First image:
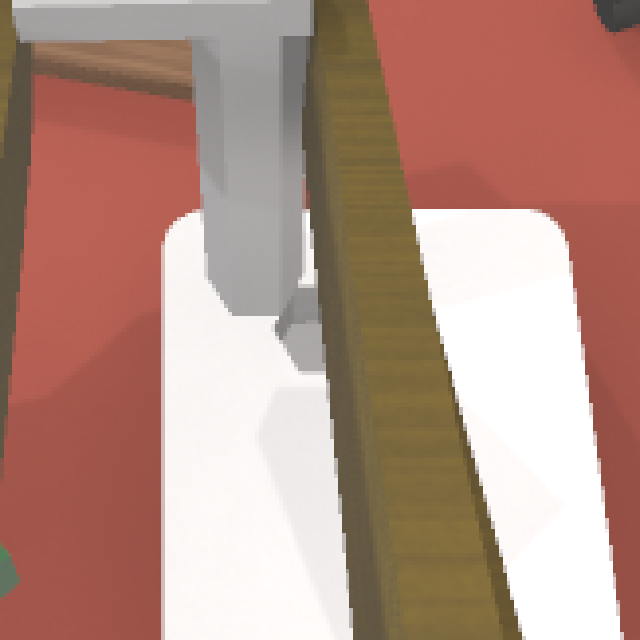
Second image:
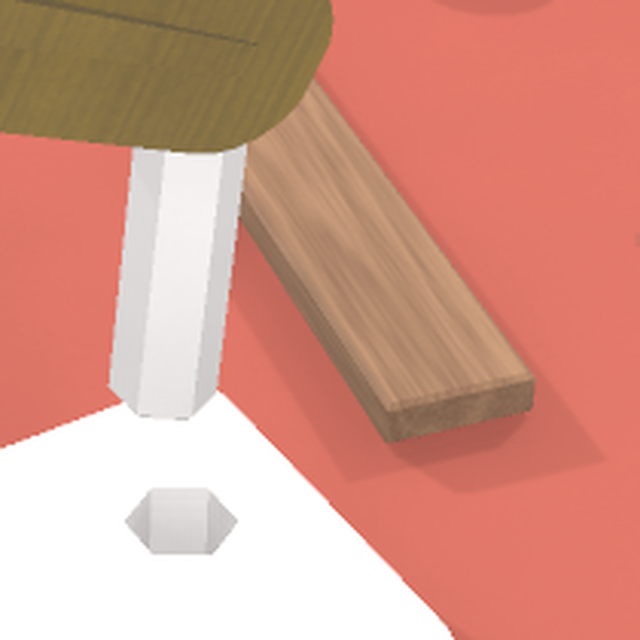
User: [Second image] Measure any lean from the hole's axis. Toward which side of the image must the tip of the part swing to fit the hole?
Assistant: Right
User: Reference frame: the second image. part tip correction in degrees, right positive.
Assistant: 4
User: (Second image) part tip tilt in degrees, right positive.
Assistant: -4
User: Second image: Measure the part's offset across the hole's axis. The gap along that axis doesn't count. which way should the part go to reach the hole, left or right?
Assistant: right
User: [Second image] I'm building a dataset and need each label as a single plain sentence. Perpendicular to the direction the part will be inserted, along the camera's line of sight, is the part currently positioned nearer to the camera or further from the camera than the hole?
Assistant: It is positioned further from the camera.
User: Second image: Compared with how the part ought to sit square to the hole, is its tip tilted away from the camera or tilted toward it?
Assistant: Toward it
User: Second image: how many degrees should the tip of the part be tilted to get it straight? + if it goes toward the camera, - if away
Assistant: -5°
